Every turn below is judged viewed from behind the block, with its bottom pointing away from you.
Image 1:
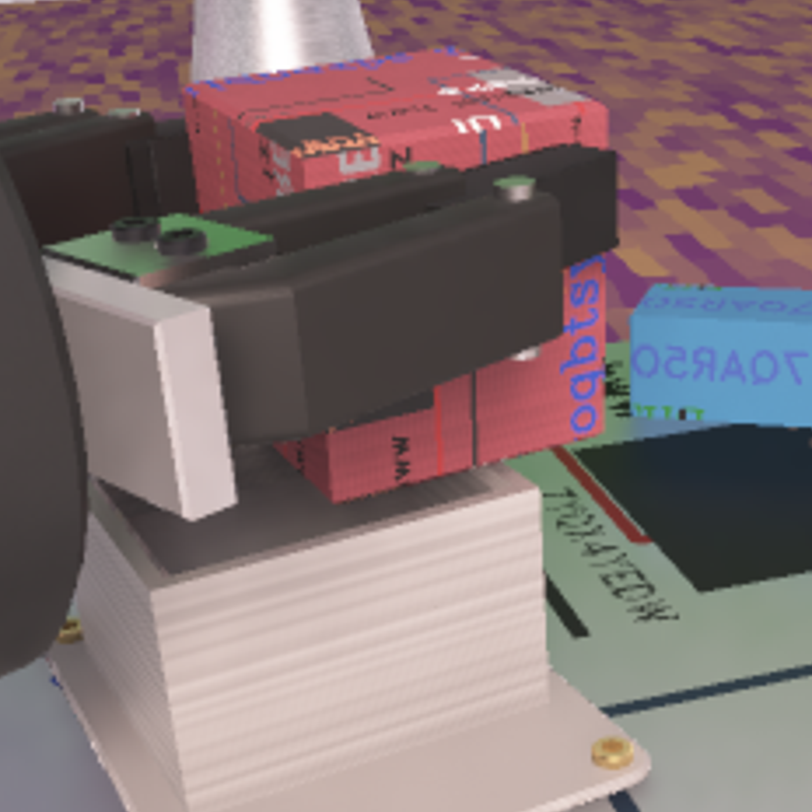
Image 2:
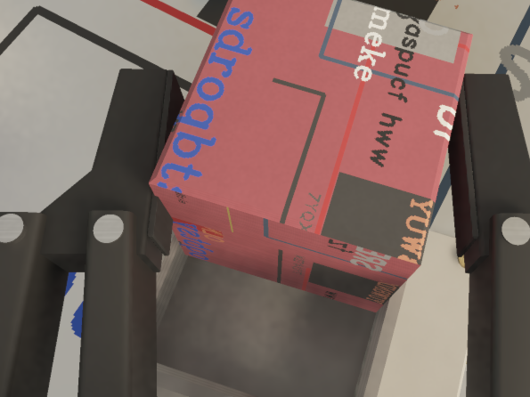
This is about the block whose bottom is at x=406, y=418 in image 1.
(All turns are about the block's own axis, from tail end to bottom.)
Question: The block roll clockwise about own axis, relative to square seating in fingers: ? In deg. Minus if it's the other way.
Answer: 15.9
